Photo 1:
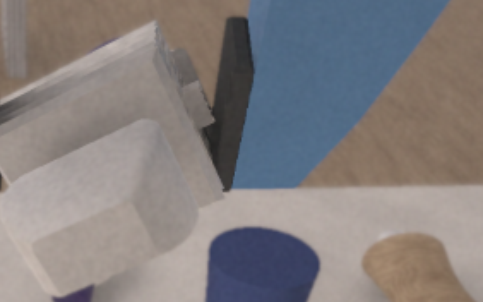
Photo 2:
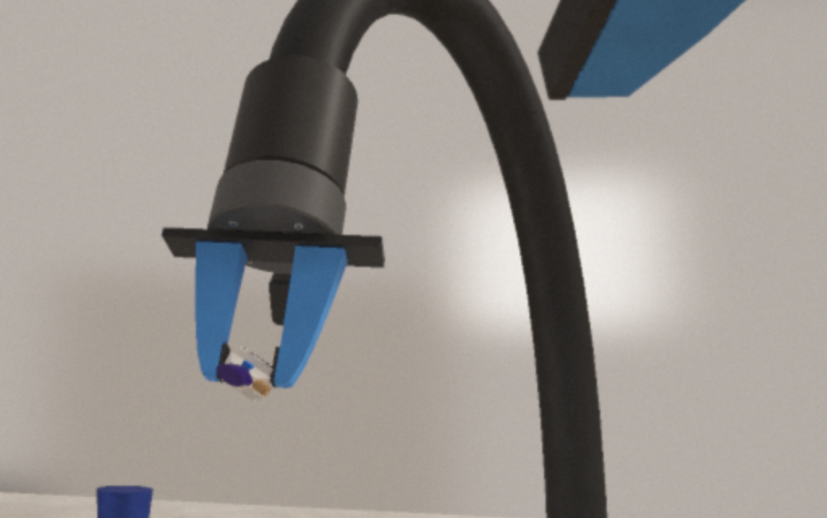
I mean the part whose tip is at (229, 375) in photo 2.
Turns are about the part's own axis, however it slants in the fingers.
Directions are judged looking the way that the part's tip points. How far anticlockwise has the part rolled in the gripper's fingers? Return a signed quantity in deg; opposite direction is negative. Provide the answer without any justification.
27.0
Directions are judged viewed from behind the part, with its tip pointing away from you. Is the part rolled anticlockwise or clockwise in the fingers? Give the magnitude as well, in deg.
Anticlockwise, 27.0°
